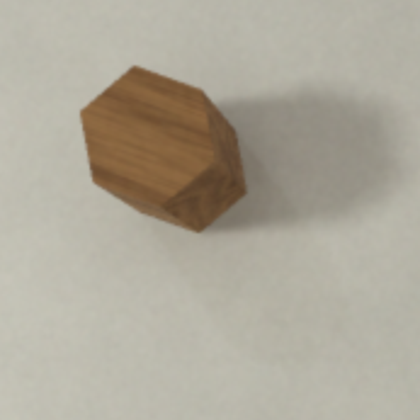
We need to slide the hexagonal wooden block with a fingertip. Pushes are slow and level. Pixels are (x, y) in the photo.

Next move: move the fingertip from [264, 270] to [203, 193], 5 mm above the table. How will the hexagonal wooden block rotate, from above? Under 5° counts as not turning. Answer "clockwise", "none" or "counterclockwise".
none
